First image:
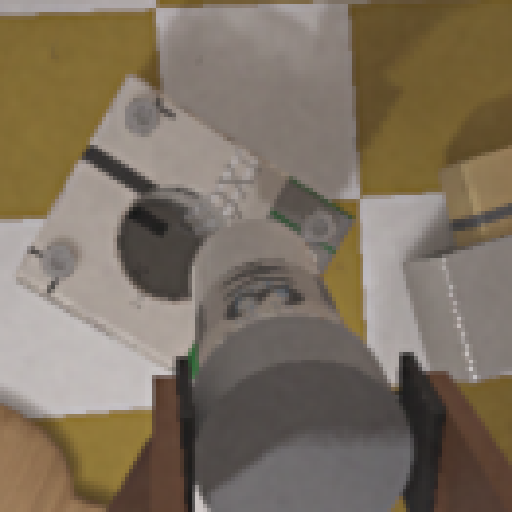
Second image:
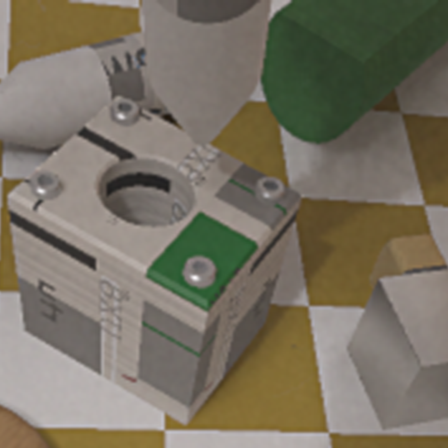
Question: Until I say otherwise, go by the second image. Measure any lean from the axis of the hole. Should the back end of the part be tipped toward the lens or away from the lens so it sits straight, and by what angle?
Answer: Away from the lens, 22°
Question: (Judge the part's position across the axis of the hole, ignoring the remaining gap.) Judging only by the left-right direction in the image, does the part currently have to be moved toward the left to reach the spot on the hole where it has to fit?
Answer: Yes
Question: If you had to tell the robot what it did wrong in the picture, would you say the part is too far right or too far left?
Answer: I'd say it's too far right.
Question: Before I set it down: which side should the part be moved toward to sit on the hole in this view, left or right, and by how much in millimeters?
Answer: Left, 10 millimeters
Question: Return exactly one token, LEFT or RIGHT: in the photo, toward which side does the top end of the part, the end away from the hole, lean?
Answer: LEFT
